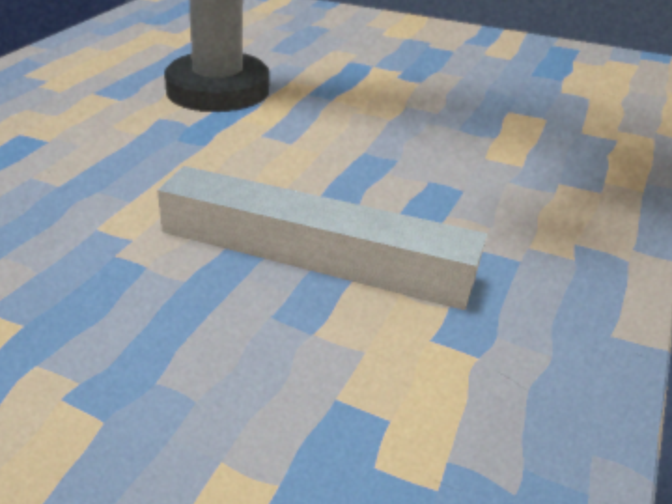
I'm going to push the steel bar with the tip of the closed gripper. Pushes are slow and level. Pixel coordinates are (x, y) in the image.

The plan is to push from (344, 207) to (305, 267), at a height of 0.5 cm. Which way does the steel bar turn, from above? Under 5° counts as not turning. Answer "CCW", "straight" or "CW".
CW
